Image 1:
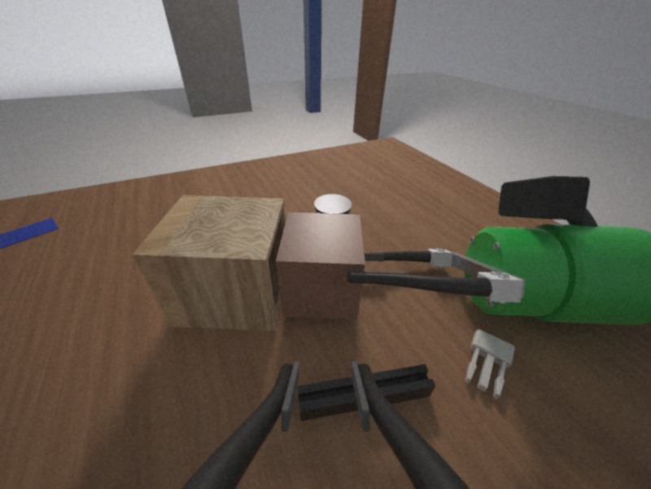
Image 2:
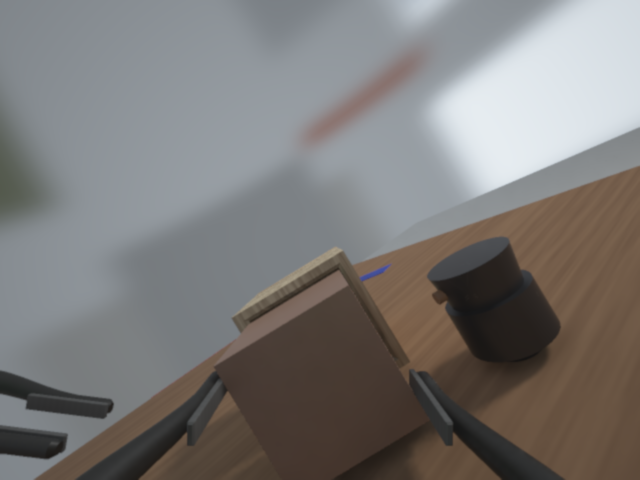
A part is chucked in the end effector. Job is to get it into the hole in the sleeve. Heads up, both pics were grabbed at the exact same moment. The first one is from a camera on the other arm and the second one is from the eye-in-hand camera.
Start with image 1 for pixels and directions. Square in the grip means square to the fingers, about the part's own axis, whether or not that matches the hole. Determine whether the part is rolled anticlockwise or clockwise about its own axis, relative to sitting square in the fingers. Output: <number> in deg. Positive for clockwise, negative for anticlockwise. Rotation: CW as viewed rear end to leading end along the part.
-31
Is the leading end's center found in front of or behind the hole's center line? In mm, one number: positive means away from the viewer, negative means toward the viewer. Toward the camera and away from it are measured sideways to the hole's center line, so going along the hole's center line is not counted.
0.0
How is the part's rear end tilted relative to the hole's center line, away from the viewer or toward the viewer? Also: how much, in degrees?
0°
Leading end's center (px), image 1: (285, 263)
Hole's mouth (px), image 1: (280, 263)
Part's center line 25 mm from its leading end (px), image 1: (317, 264)
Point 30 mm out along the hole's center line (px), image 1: (319, 264)
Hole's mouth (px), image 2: (321, 340)
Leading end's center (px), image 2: (321, 342)
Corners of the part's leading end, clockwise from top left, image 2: (248, 324), (339, 269), (393, 360), (303, 415)
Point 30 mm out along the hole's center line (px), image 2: (321, 361)
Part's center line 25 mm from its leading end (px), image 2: (321, 360)
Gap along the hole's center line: 4.1 mm
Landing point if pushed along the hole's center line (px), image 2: (321, 340)
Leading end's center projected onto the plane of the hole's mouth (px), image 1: (280, 263)
